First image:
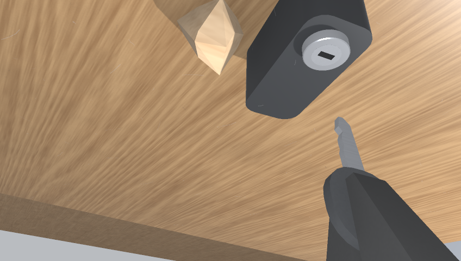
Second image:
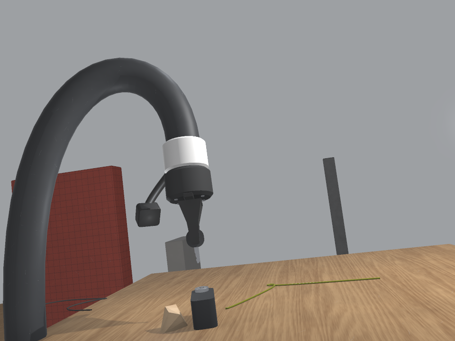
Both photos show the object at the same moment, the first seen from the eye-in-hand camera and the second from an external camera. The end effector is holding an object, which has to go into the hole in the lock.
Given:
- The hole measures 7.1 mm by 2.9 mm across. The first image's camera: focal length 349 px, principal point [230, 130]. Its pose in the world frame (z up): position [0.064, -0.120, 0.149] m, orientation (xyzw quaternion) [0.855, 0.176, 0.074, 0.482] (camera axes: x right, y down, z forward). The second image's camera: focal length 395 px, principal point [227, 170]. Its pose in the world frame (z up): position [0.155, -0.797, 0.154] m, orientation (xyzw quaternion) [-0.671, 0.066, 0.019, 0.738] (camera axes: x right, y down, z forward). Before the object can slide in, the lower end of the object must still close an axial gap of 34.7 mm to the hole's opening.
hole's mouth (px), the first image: [326, 55]
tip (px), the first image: [338, 119]
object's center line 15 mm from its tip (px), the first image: [348, 151]
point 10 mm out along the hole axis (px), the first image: [328, 73]
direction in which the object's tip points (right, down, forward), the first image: [-0.02, -0.75, 0.66]
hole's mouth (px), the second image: [201, 287]
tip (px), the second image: [198, 263]
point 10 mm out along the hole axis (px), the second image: [200, 280]
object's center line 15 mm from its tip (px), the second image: [196, 252]
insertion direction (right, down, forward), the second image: [0.12, 0.99, -0.09]
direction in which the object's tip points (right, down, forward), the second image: [0.14, 0.95, -0.26]
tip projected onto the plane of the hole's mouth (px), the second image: [200, 287]
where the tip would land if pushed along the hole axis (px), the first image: [328, 50]

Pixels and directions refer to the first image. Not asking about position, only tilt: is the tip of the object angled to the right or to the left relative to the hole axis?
left

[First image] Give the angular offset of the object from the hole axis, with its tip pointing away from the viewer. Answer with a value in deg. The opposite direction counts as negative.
8

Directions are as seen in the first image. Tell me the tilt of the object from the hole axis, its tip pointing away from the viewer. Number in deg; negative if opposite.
8

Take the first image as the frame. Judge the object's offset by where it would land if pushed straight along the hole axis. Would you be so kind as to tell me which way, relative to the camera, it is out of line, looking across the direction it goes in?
Toward the camera

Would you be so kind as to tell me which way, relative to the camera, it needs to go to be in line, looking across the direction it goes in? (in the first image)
Away from the camera
